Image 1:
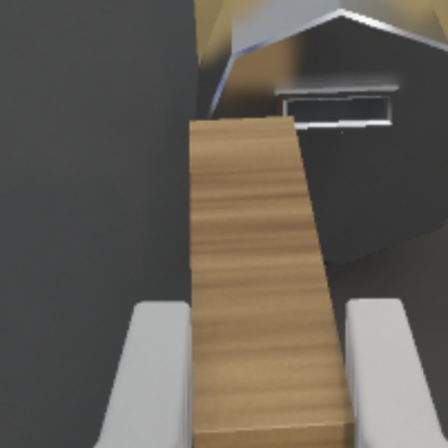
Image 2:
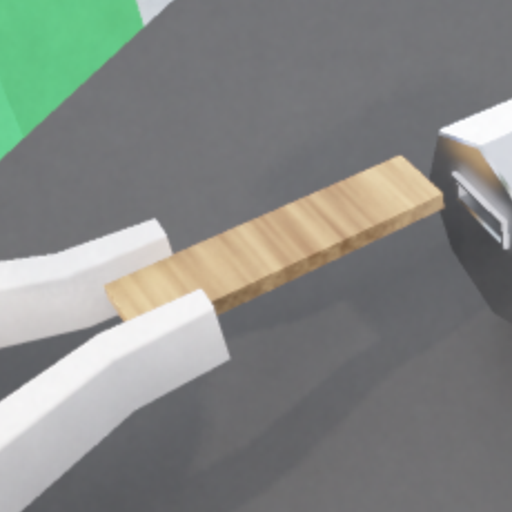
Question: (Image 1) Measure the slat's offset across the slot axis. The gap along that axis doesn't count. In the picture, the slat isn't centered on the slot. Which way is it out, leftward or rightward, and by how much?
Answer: Leftward, 21.0 mm
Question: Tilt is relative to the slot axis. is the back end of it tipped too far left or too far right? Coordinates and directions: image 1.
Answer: right
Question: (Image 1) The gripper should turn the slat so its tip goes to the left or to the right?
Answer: So the tip goes to the right.
